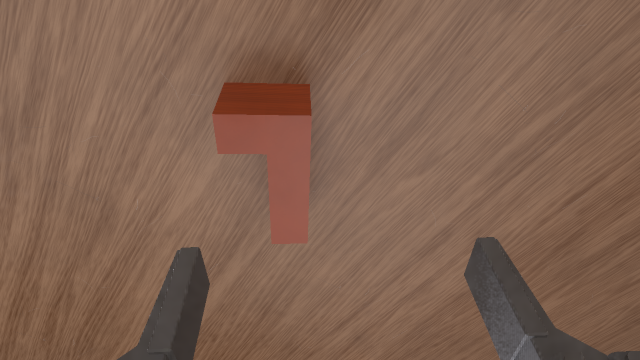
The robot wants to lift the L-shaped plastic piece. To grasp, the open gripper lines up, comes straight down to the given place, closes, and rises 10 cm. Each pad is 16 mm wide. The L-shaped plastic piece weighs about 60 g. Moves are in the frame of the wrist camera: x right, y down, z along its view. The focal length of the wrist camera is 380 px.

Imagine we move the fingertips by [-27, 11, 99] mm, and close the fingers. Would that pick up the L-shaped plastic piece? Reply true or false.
false
